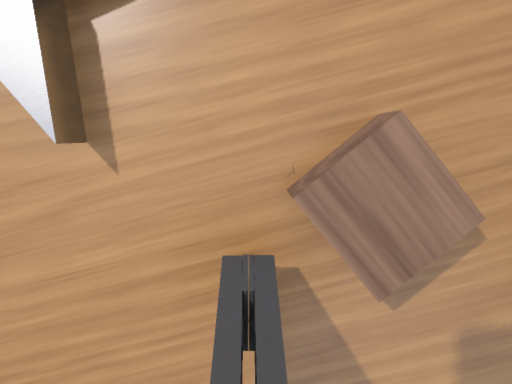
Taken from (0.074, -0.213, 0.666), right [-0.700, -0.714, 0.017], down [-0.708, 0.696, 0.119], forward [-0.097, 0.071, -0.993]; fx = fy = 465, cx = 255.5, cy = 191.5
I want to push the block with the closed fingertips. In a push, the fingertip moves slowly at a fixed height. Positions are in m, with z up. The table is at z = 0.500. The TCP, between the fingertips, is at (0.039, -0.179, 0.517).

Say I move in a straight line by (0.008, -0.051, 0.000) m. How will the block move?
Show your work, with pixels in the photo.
The push goes from (248, 283) to (342, 156).
In the photo, it goes mostly up.
The center of mass is at (378, 203). Projected to the push's height, it's at (382, 205).
The push's line passes left of the center of mass.
Pushing up, left of the center of mass, turns it clockwise.
Answer: It slides, and turns clockwise by about 45° (seen from above).
